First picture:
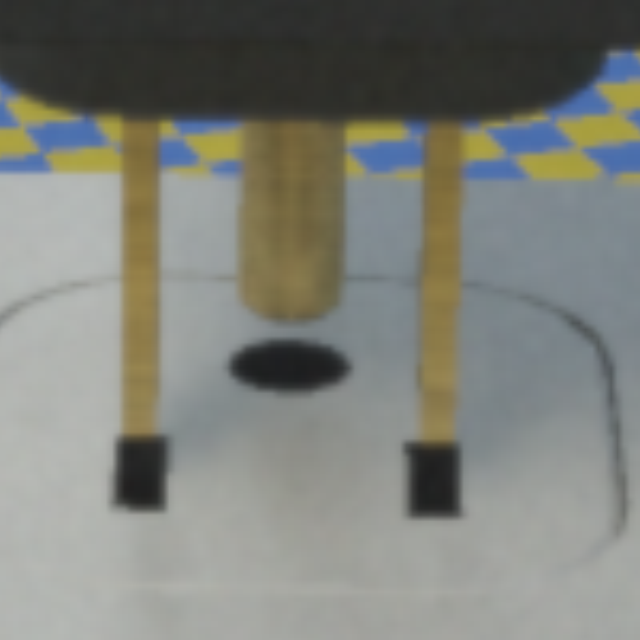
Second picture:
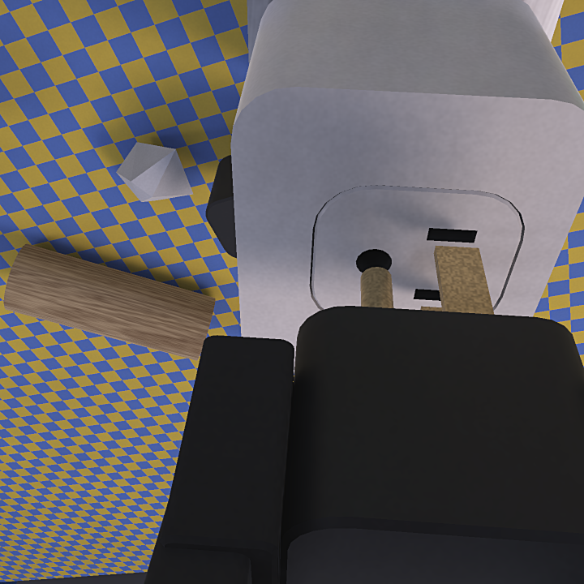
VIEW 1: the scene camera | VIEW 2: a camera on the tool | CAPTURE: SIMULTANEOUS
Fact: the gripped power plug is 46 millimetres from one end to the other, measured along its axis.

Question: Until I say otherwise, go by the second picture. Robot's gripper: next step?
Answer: It's lined up and straight, so push it straight in.

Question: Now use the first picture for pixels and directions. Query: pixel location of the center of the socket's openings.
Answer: [287, 423]

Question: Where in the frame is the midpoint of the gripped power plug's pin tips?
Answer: [289, 362]

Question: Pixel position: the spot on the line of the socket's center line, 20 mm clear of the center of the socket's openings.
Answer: [293, 6]

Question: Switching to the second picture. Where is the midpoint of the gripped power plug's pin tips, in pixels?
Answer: [414, 278]

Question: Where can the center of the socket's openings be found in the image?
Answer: [411, 264]

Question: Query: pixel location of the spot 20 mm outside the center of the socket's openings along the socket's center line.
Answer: [421, 363]

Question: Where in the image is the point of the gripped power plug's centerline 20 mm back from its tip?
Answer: [425, 382]

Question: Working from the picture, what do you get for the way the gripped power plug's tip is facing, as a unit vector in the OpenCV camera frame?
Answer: [0.07, -0.70, 0.71]

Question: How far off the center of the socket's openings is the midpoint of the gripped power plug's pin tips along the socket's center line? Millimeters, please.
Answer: 3.1 mm

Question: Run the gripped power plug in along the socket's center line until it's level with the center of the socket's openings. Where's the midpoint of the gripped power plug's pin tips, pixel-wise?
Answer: [412, 264]

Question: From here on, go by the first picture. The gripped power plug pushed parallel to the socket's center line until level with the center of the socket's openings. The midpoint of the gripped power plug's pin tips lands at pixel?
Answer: [288, 425]
